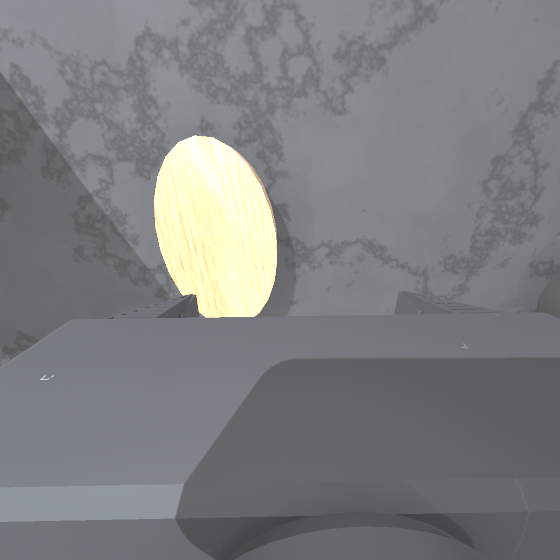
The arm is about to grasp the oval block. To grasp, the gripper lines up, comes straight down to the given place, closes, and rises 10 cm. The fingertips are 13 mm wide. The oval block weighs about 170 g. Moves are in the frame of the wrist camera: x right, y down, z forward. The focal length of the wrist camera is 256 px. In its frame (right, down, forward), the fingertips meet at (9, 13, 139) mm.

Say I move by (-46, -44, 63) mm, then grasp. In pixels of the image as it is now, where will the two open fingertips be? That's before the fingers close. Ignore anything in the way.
(165, 241) and (301, 239)

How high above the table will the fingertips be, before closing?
8 mm

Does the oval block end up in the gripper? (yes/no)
yes
